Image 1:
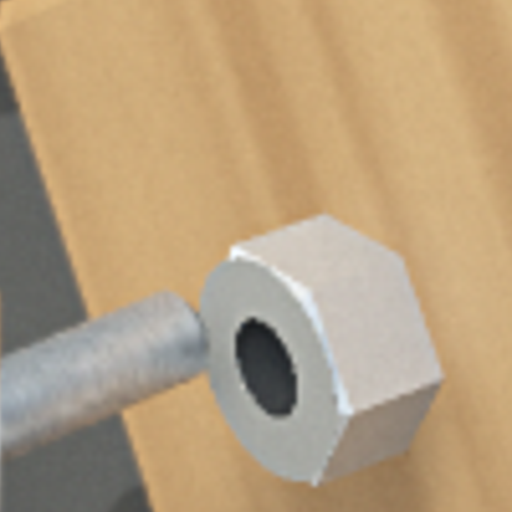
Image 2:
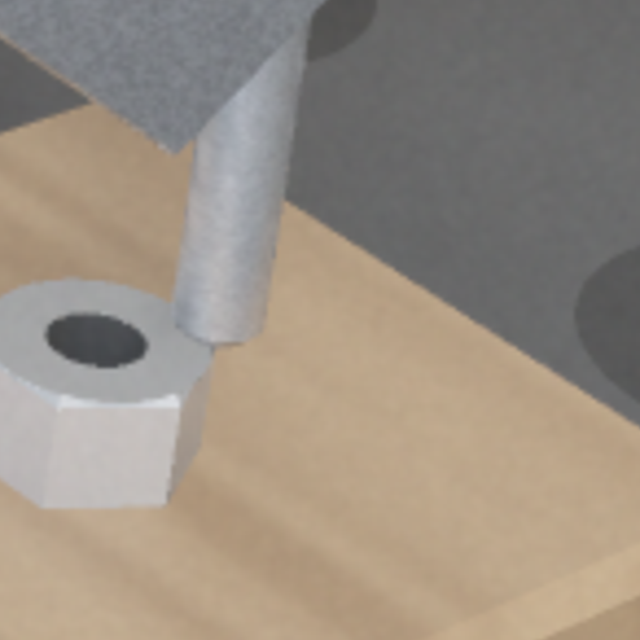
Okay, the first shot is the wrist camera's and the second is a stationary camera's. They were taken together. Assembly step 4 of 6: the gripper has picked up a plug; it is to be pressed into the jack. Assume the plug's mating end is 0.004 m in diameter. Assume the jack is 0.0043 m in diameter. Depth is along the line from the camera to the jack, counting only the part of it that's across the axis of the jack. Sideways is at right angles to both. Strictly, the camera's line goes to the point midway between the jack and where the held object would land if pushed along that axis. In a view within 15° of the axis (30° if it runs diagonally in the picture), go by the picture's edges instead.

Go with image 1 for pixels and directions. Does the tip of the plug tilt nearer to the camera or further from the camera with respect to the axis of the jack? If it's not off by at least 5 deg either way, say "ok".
ok

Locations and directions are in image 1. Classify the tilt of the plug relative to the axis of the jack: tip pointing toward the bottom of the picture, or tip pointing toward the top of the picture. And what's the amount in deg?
3 deg up

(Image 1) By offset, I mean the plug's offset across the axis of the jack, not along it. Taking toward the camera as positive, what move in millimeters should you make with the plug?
4.5 mm

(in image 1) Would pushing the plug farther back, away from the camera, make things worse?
Yes

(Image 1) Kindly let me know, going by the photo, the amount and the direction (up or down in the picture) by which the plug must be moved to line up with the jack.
Down, 2.6 mm

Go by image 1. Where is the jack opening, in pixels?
[266, 368]

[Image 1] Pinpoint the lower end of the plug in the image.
[189, 329]

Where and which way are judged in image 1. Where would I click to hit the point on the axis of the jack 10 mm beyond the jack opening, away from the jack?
[73, 440]

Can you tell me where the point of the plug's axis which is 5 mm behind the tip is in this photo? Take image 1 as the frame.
[96, 369]

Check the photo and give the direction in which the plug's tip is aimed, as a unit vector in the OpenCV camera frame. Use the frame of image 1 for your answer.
[0.84, -0.23, 0.49]

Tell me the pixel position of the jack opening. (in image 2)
[96, 340]

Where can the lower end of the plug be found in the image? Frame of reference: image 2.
[216, 331]

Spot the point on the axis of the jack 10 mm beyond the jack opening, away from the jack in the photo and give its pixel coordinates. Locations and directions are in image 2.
[128, 132]

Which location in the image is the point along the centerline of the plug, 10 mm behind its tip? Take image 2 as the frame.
[246, 118]

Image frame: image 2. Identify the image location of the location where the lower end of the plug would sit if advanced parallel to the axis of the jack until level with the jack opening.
[215, 336]

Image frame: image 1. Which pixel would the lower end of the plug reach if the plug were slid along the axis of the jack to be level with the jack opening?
[193, 327]

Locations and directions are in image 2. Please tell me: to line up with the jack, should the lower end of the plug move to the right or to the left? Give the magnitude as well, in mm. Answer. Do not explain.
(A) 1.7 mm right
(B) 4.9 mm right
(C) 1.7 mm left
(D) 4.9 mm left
D

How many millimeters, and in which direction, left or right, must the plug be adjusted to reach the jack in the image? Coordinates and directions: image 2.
4.9 mm, left
